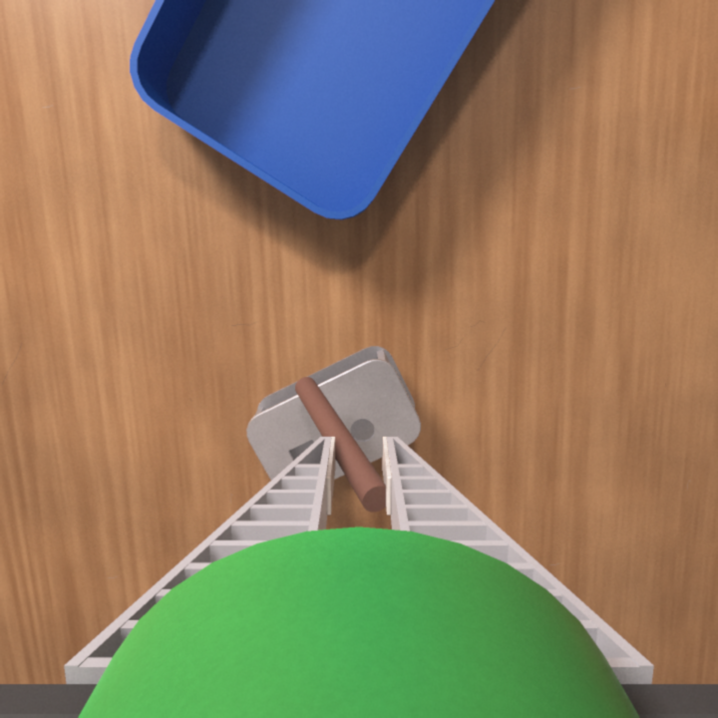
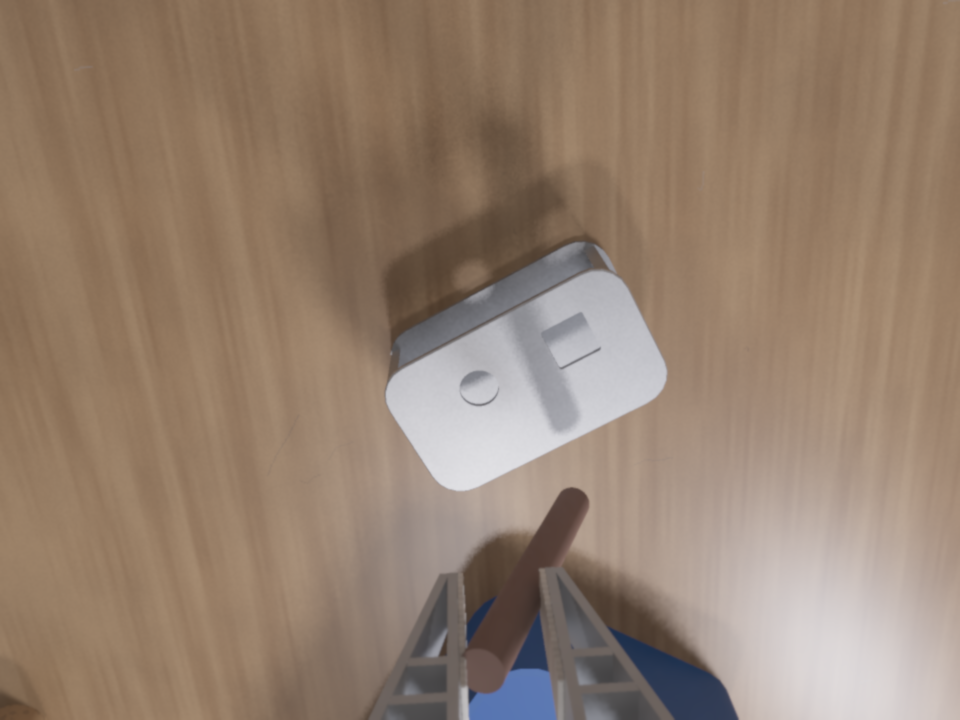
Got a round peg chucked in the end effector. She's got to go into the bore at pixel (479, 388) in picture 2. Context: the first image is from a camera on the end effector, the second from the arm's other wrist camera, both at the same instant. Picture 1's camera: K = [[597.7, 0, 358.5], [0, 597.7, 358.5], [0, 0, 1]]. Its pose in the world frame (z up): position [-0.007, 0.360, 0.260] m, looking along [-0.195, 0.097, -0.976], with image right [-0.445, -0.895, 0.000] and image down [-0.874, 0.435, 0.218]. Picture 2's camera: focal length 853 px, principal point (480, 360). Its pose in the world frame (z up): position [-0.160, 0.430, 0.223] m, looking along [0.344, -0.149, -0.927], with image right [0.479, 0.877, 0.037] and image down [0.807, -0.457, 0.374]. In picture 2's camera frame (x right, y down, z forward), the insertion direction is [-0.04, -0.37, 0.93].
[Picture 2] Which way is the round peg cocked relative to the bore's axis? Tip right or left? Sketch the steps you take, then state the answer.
Tip at (573, 502)
50 mm back along its center line: (519, 602)
If it were straight, that would be at (610, 644)
The difference has a component of 81.9 px left
At about 5.37 px/mm, that's 81.9 / 5.37 = 15.3 mm
Its back end leans asin(15.3 / 50) = 18° that way, so its tip points right
Answer: right
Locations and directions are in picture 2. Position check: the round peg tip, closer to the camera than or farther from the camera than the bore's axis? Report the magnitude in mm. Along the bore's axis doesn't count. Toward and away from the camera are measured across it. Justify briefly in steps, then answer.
Picture 2: tip at (573, 502), bore at (479, 388)
Picture 1: tip at (305, 386), bore at (362, 430)
Let g be the gap along the axis, d the offset away from picture 2's camera, and s the offset to the right in picture 2
s ≈ 17.6 mm
In picture 2 it looks 29.4 mm out along the axis: 0.41 g + 0.91 d - 0.09 s = 29.4
In picture 1 it looks -16.3 mm out along the axis: 0.33 g - 0.94 d + 0.12 s = -16.3
Solving: g = 18.0 mm, d = 25.9 mm
Answer: 25.9 mm farther
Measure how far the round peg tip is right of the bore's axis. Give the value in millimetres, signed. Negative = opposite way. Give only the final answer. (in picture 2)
17.6
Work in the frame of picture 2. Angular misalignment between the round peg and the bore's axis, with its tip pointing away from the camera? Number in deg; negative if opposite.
13
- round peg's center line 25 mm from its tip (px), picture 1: (324, 417)
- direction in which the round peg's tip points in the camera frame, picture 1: [-0.33, -0.36, 0.87]
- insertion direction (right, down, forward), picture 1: [0.00, -0.22, 0.98]
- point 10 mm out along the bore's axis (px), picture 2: (480, 405)
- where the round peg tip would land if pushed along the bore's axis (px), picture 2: (563, 466)
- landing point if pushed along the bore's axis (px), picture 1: (309, 374)
